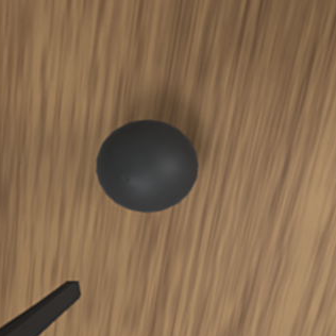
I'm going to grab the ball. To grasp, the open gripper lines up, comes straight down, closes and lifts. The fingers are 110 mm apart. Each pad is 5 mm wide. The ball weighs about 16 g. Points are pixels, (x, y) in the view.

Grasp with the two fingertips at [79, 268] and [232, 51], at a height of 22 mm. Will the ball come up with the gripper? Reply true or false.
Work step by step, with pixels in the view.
Way in: clear.
The fingers overlap it by 15 mm from their tips.
Width at the pads: 35 mm
Once gripped, the pads press on it about 10° from head-on.
Weight: about 16 g
Center of mass: [149, 166], 1 mm horizontally from the middle of where it's gripped
The pads can hold that.
Answer: true
